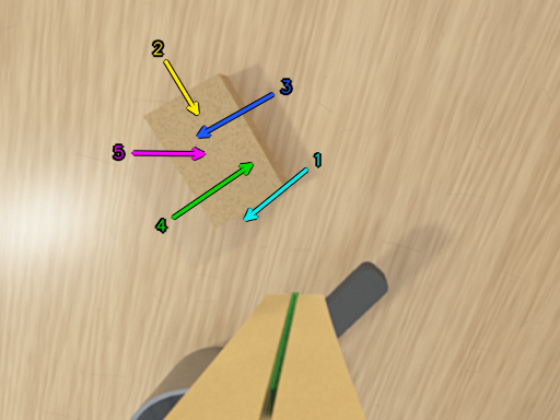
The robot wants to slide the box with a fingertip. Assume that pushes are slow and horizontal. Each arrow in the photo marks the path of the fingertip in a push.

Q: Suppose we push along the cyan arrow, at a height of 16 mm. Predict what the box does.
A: It slides, and turns clockwise by about 35° (seen from above).
